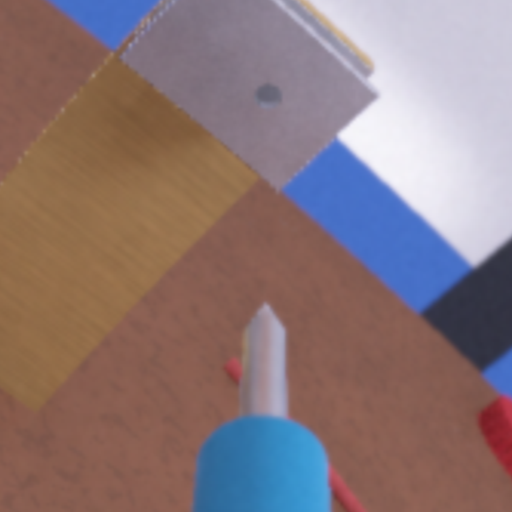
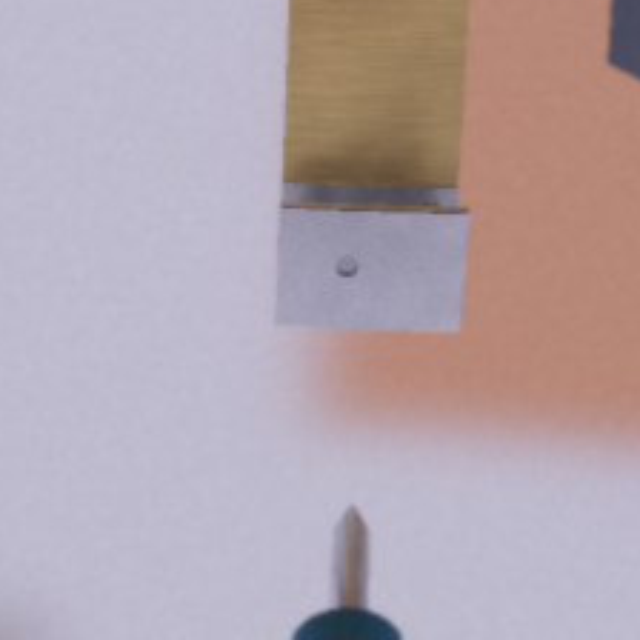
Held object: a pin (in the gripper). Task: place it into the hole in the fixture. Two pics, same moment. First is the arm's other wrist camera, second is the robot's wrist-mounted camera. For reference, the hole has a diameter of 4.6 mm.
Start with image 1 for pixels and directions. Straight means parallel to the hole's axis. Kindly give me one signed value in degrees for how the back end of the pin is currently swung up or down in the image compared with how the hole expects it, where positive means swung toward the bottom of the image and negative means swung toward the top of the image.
+2.7°
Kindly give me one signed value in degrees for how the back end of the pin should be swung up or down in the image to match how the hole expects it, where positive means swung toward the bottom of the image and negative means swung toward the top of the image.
-2.7°
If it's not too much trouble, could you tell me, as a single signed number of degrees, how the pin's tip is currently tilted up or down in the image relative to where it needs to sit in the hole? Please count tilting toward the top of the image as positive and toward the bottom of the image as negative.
+2.7°
